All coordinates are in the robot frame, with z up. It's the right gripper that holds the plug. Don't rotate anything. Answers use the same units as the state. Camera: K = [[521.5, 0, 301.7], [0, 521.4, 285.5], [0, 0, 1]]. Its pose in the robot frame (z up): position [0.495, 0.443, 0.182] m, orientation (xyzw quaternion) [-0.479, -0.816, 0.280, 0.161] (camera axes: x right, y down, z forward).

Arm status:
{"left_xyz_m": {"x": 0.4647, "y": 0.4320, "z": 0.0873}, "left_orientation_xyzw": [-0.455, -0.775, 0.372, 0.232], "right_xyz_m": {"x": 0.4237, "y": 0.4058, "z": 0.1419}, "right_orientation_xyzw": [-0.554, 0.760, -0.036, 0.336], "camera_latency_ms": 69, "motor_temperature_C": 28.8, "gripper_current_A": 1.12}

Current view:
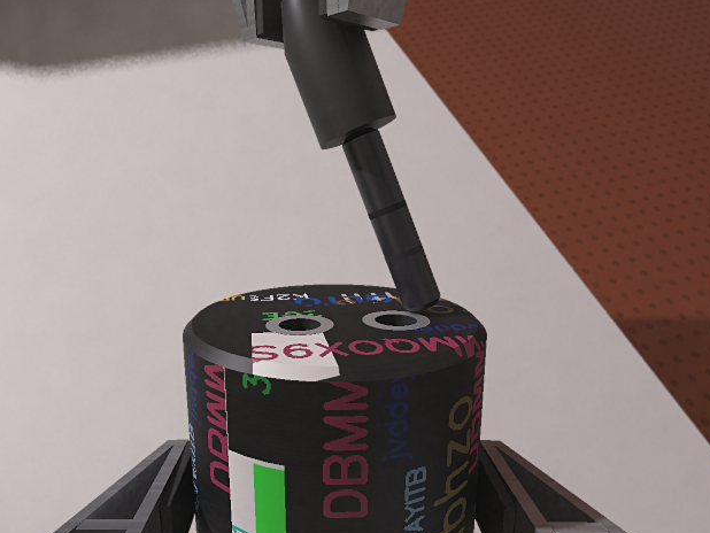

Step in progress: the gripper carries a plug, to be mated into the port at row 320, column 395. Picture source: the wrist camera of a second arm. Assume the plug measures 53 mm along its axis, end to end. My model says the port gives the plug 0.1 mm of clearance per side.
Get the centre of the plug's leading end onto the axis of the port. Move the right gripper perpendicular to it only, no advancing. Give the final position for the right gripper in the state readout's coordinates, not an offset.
{"x": 0.4292, "y": 0.4028, "z": 0.1446}
